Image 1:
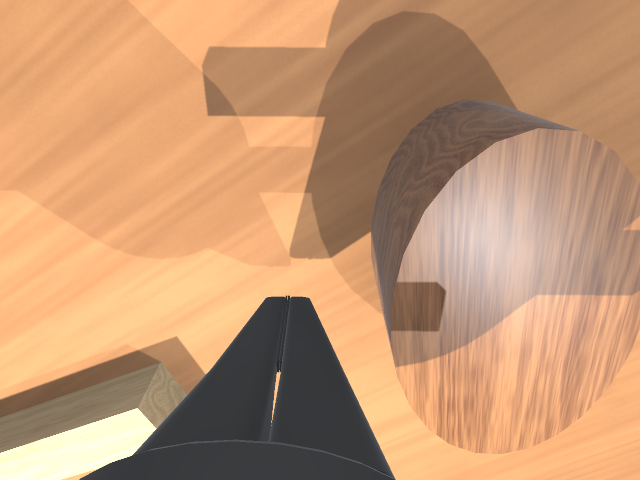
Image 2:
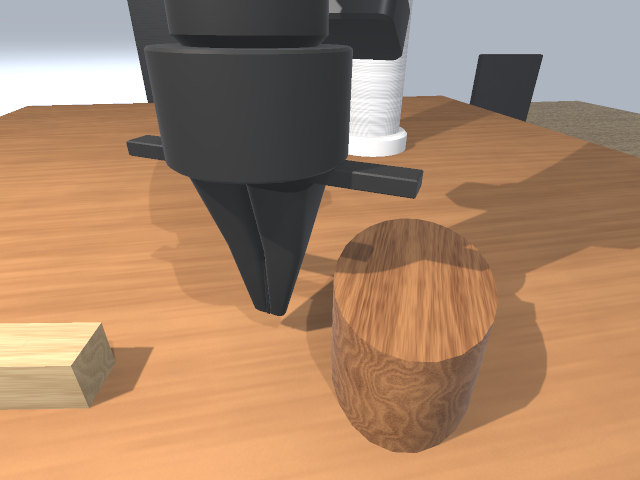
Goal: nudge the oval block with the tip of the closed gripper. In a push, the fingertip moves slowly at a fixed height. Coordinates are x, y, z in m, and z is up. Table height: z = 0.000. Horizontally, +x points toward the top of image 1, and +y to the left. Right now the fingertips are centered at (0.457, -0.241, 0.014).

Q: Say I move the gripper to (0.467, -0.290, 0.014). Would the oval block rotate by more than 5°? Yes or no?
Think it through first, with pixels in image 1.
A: The push goes from (288, 300) to (447, 274).
In image 1, it goes mostly right.
The center of mass is at (482, 280). Projected to the push's height, it's at (474, 267).
The push's line passes through the center of mass.
Pushing right, through the center of mass, slides it with almost no turn.
Answer: No
